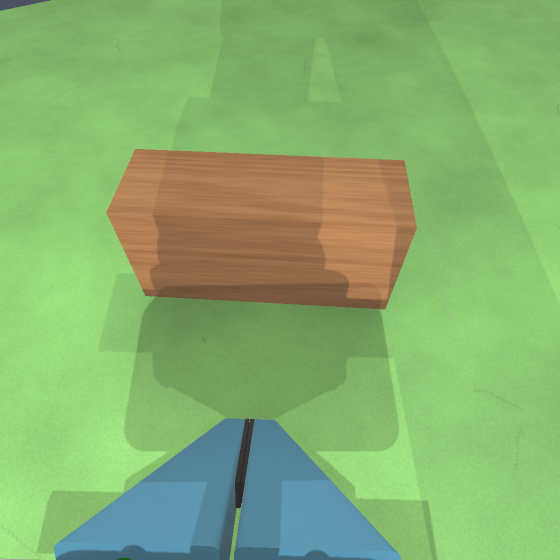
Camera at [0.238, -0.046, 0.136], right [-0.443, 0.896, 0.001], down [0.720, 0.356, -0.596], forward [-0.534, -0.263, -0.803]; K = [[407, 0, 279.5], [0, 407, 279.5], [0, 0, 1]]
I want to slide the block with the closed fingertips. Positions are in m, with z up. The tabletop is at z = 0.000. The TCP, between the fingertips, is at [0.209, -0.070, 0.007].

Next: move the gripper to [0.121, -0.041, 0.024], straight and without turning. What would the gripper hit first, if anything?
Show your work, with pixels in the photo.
Path of the gripper's tip: [250, 430] to [430, 236]
Height above the table: 0.007 m to 0.024 m
After 0.067 m, a finger hits the block at [389, 274].
Answer: The block

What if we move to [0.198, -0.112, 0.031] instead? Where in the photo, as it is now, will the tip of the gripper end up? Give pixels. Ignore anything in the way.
[143, 312]
